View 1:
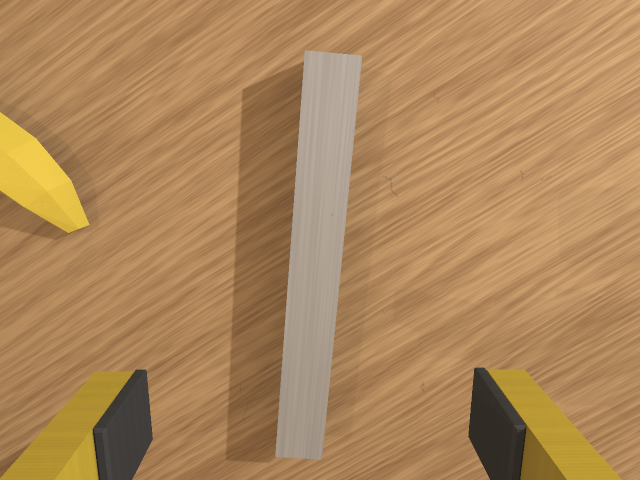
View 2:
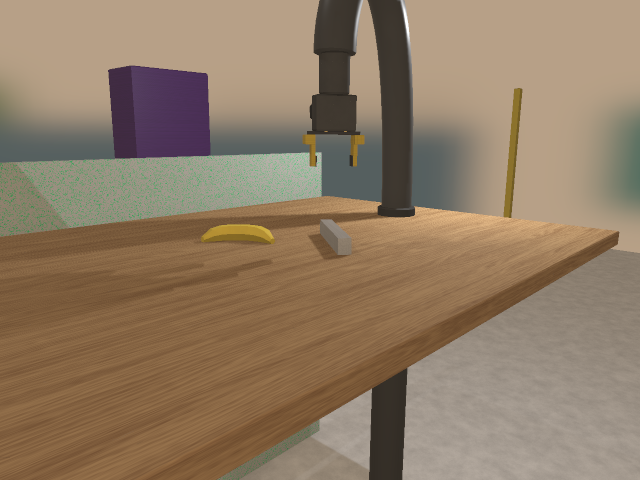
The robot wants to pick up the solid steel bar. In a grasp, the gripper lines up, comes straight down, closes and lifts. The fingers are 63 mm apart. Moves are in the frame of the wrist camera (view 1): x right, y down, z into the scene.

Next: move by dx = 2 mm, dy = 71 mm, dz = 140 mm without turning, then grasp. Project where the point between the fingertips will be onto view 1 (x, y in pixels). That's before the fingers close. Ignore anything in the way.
[320, 446]

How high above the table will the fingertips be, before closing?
15 mm

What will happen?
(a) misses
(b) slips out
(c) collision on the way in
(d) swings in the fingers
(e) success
d

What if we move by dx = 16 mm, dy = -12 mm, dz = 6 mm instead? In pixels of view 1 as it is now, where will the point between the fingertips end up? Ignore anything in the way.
[386, 334]

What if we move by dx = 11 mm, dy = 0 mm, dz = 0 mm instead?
[367, 403]

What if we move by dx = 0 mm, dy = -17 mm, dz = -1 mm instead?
[311, 317]

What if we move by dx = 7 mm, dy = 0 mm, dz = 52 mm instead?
[337, 344]
